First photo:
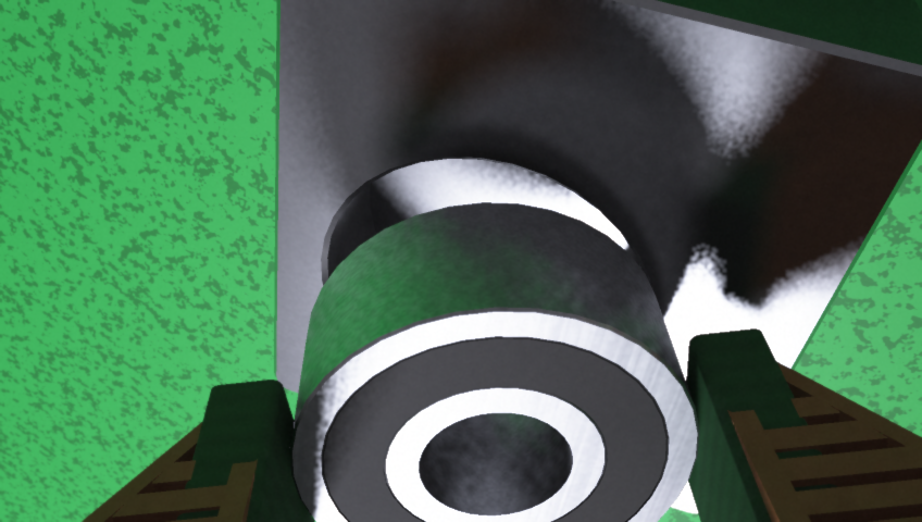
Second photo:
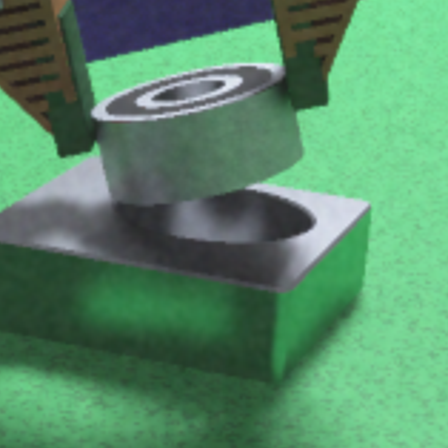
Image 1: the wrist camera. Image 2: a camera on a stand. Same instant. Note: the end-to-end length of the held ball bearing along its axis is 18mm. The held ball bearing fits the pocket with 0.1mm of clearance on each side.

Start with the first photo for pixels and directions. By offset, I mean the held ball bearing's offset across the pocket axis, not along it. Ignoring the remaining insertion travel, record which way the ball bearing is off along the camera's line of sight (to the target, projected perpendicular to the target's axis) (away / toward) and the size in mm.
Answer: Toward, 0.9 mm
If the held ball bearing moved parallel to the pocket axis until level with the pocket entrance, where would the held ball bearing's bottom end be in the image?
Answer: (499, 306)
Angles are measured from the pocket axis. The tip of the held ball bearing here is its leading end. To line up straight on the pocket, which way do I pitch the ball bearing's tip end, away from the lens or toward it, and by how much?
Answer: Toward the lens, 6°
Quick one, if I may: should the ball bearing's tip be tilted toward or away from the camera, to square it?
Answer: Toward
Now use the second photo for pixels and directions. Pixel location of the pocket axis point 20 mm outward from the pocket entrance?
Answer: (222, 118)
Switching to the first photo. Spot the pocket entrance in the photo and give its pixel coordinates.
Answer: (481, 305)
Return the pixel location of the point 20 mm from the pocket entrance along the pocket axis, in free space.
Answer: (439, 422)
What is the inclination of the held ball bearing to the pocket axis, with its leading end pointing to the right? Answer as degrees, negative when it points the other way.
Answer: -16
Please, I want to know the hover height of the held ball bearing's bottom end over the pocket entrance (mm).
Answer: 8.4 mm
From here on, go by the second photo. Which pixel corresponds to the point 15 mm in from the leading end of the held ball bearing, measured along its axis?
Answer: (191, 102)
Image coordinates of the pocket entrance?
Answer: (214, 211)
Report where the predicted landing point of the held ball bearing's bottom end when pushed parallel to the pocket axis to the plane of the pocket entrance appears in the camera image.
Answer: (203, 210)
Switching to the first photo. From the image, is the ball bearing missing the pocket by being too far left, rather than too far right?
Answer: No
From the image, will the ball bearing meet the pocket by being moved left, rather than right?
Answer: Yes
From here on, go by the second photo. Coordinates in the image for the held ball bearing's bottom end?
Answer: (206, 171)
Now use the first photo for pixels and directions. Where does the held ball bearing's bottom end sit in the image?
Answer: (484, 351)
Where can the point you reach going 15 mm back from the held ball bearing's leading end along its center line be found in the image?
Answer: (493, 447)
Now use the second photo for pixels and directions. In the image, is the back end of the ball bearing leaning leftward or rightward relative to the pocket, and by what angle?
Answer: Leftward, 17°
